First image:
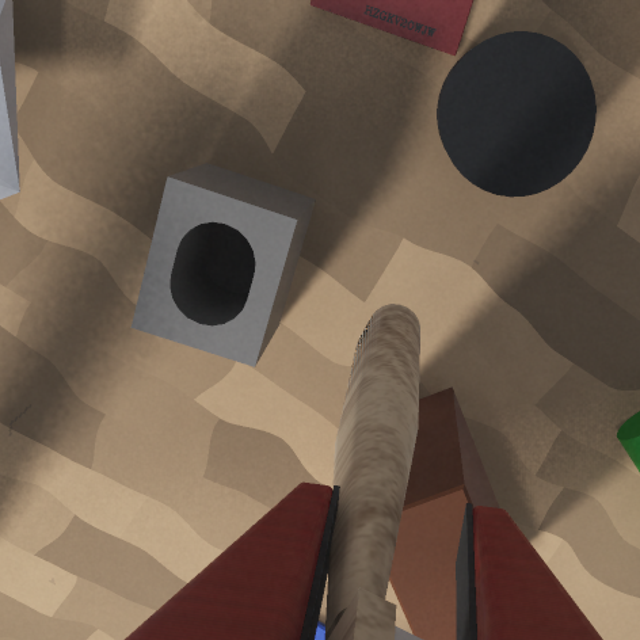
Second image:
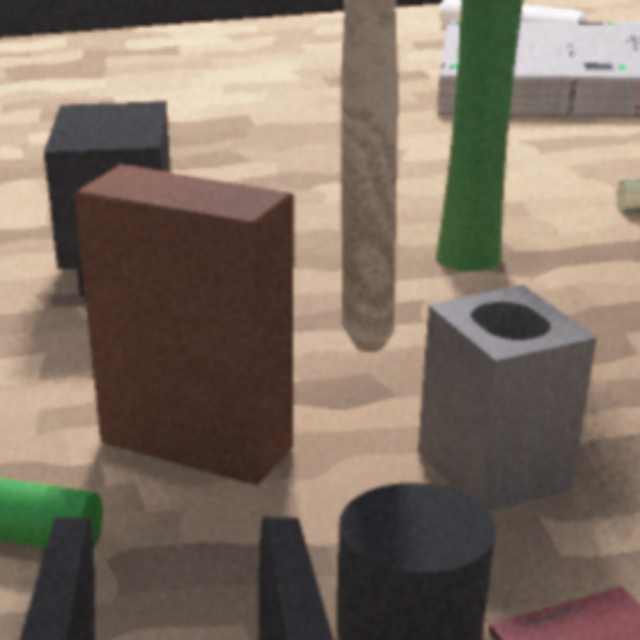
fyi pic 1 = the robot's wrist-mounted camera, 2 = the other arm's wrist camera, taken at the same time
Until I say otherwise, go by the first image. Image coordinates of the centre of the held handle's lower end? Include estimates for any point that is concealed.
(388, 334)
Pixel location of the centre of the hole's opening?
(212, 274)
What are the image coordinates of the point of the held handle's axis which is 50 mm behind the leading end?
(377, 426)
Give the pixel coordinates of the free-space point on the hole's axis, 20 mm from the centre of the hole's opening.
(191, 293)
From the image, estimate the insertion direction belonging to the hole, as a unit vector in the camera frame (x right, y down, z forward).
[0.02, -0.35, 0.94]
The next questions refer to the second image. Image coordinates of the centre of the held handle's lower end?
(367, 344)
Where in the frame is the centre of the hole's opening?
(510, 320)
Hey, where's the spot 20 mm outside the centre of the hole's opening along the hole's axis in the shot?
(520, 235)
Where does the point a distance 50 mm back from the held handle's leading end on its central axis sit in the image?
(369, 107)
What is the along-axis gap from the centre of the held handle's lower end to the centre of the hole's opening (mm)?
1.9 mm
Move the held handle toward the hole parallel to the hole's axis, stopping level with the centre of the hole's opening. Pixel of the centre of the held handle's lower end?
(367, 351)
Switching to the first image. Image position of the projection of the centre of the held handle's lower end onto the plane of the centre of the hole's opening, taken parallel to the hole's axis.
(389, 332)
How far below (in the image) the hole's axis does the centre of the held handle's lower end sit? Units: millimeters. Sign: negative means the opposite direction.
11.0
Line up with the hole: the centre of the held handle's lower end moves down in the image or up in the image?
Up
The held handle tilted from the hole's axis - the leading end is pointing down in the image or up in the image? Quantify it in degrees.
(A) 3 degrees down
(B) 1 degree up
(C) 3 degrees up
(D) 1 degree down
C
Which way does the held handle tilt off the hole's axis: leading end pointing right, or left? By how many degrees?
Right, 1 degree
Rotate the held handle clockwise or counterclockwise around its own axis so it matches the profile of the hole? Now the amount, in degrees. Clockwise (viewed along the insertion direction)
Counterclockwise, 11 degrees
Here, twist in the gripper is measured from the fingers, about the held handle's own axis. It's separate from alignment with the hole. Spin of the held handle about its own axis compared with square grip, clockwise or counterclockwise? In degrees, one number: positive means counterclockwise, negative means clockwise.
-21
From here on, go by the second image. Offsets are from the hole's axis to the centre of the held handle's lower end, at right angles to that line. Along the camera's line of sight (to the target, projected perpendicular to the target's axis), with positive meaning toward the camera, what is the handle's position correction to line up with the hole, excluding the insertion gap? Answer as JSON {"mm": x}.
{"mm": -18.2}
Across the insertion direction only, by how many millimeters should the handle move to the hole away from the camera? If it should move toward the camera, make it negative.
+18.2 mm
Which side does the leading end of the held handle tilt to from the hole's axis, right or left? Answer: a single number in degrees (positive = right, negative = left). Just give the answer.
2
